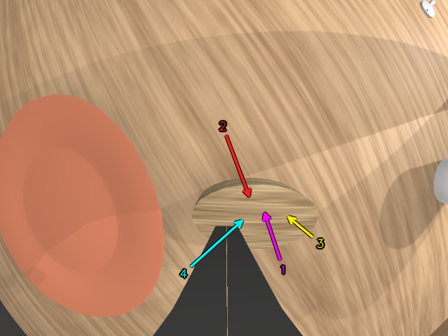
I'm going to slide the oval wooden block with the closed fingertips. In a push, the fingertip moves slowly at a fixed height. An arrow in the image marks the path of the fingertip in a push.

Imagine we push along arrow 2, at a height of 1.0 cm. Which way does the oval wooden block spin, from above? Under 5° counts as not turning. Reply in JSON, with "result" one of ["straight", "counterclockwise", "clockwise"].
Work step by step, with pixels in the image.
The push goes from (226, 136) to (248, 195).
In the image, it goes mostly down.
The center of mass is at (254, 211).
The push's line passes through the center of mass.
Pushing down, through the center of mass, slides it with almost no turn.
Answer: {"result": "straight"}
